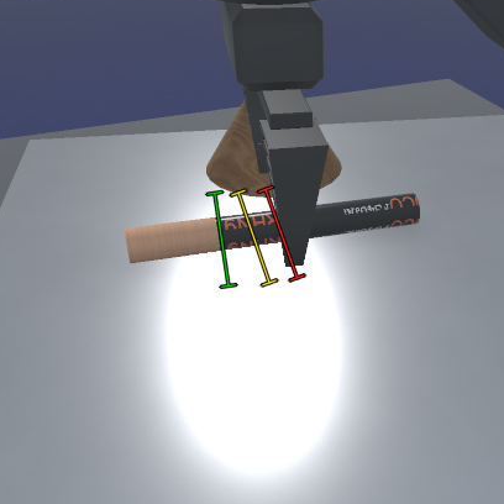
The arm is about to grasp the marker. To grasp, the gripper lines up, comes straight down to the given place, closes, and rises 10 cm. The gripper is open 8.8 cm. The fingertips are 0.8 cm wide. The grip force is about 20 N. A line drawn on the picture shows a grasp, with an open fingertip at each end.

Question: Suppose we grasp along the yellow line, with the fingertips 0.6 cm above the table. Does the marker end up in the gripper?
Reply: Yes
